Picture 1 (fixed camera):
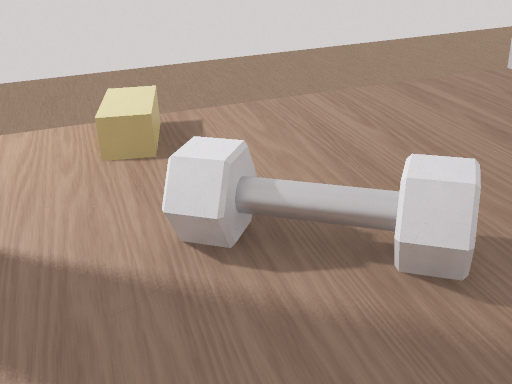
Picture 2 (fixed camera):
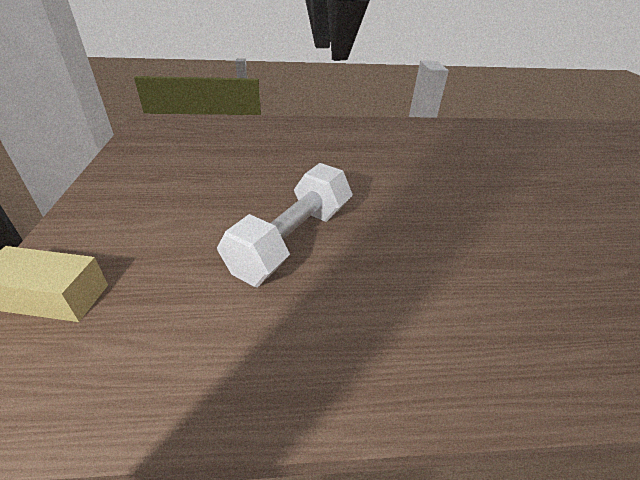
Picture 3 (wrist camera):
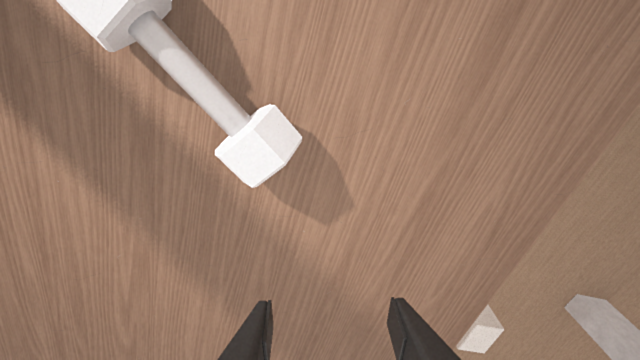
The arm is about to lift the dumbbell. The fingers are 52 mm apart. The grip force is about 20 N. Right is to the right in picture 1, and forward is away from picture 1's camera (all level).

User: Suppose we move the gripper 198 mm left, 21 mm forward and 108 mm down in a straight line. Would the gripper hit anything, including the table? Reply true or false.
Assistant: false
